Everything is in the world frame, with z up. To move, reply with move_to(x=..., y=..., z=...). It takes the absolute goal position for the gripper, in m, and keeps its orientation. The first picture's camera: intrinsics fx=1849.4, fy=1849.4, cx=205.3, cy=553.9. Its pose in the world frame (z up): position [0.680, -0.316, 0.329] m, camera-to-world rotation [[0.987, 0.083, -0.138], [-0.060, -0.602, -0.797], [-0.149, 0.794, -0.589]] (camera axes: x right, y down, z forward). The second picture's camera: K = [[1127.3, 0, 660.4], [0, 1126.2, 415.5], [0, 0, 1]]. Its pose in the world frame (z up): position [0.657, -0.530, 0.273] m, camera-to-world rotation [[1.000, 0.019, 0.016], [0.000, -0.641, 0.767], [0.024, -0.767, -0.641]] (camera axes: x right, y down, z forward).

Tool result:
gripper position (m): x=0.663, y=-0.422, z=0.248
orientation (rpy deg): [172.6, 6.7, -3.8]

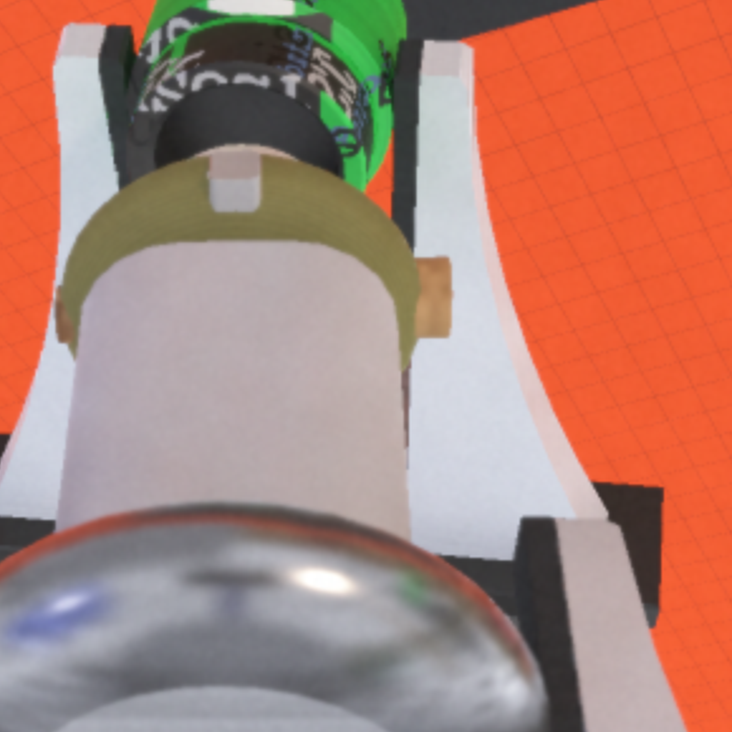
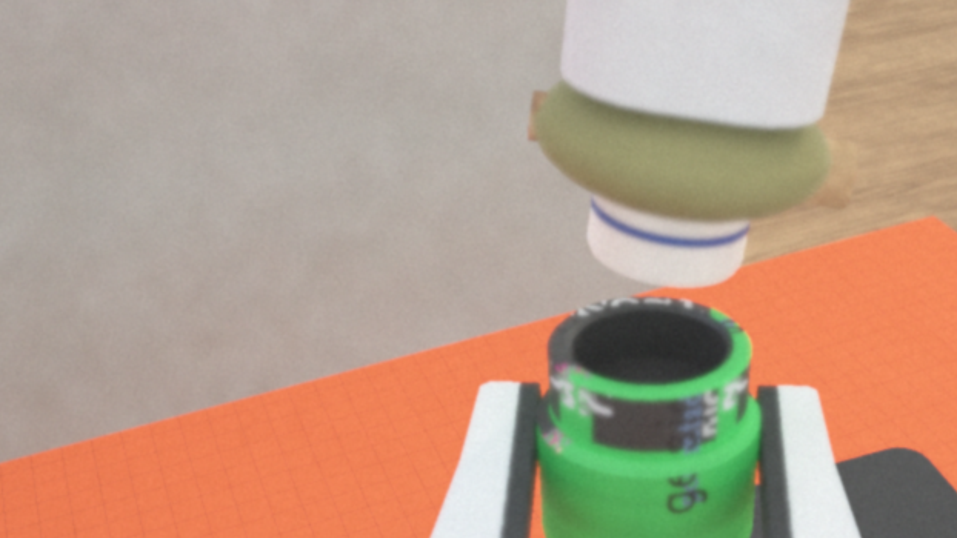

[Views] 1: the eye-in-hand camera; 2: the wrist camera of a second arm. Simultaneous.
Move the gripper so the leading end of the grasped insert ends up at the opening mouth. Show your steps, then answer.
Now at x=0.663, y=-0.422, z=0.248
Move by x=-0.001, y=-0.003, z=-0.010
x: 0.663 - 0.001 = 0.662
y: -0.422 - 0.003 = -0.425
z: 0.248 - 0.010 = 0.238
Final answer: move_to(x=0.662, y=-0.425, z=0.238)
